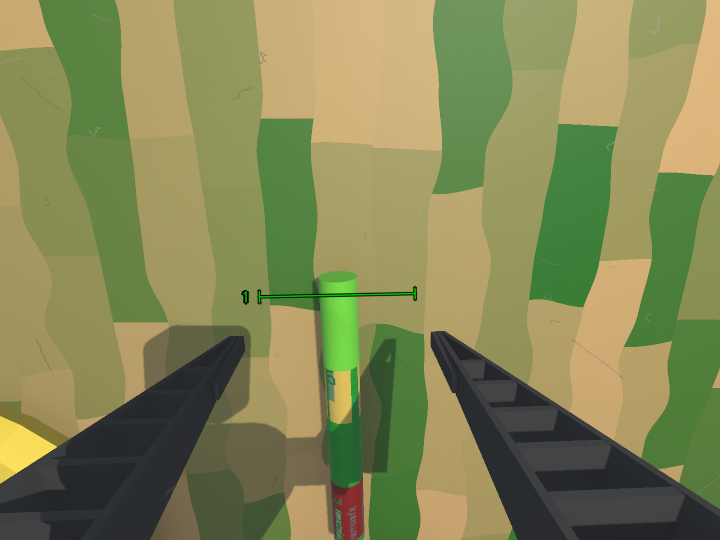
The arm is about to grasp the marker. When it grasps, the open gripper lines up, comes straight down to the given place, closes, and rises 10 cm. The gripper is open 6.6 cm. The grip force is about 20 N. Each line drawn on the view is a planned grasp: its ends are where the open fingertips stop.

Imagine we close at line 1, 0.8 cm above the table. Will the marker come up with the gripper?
Yes
